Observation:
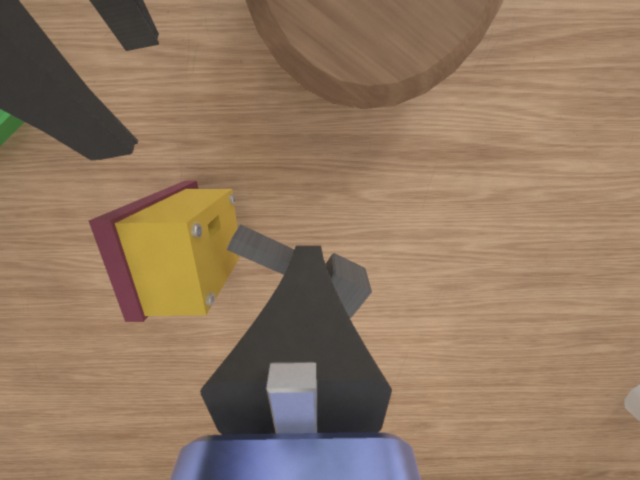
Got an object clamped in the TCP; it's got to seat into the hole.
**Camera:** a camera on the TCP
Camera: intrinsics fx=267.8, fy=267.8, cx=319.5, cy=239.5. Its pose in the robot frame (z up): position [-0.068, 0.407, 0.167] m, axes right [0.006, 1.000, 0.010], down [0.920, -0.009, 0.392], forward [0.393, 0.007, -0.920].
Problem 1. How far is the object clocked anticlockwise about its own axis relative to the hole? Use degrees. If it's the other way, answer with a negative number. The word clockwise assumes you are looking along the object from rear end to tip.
5

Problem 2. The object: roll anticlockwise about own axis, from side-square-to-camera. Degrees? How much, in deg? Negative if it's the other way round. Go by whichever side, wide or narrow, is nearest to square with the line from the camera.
32

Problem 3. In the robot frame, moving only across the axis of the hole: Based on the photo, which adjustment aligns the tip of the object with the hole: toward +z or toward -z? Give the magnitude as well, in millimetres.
4.2 mm -z

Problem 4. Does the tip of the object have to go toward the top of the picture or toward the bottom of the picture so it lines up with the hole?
Up

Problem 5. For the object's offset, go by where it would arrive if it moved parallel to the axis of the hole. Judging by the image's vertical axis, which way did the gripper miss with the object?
Down

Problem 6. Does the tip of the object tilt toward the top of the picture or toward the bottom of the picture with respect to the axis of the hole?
Up

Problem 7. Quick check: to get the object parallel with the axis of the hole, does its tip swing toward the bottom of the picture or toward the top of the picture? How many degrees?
26 degrees down

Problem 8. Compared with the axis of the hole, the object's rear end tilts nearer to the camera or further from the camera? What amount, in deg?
13 degrees further

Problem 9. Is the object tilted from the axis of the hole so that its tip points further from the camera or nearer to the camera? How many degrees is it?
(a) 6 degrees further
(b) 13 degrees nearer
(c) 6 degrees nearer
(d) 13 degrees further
b

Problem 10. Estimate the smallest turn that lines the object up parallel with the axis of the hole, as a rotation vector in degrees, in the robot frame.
[2, 0, 29]

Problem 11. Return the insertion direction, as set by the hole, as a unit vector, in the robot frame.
[0.00, -1.00, 0.00]

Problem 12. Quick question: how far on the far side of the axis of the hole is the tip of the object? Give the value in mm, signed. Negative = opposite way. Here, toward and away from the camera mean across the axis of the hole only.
-2.5

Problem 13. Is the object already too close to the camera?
Yes

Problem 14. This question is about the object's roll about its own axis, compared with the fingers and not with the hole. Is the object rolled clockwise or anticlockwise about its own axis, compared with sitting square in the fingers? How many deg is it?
6 degrees clockwise

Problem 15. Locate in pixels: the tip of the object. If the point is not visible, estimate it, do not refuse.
(233, 236)

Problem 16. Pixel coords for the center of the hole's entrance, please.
(214, 226)

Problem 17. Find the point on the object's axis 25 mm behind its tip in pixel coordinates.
(277, 256)

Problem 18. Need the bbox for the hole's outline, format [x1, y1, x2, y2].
[207, 214, 220, 239]

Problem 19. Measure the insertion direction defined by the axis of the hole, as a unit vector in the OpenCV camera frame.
[-1.00, 0.01, -0.01]

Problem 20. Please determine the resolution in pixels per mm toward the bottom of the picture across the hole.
1.9

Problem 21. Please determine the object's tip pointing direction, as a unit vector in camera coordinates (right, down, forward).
[-0.88, -0.43, -0.23]

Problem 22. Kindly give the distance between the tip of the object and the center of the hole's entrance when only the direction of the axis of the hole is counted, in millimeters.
10.6
